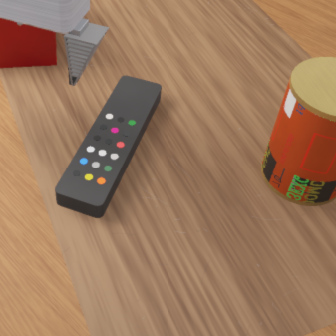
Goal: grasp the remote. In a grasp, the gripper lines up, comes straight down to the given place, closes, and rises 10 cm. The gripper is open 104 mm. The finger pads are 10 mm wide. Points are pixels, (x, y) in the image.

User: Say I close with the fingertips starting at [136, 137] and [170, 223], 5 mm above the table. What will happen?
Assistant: A finger hits the remote on the way in.
